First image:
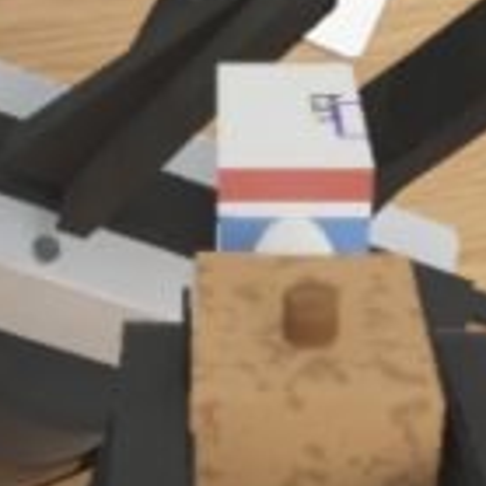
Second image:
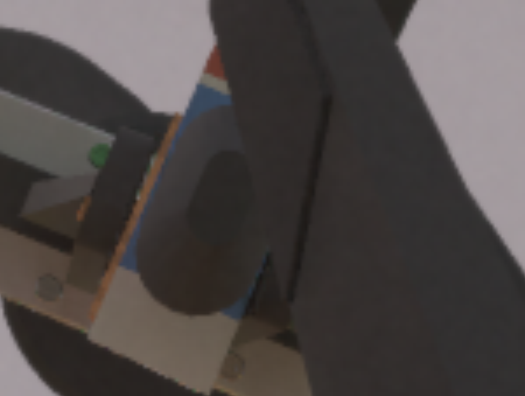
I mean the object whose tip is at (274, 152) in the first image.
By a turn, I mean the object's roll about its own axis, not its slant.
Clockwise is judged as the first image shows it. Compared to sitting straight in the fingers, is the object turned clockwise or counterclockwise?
counterclockwise
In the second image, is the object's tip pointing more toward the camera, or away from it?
toward
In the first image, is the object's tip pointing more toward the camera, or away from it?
away
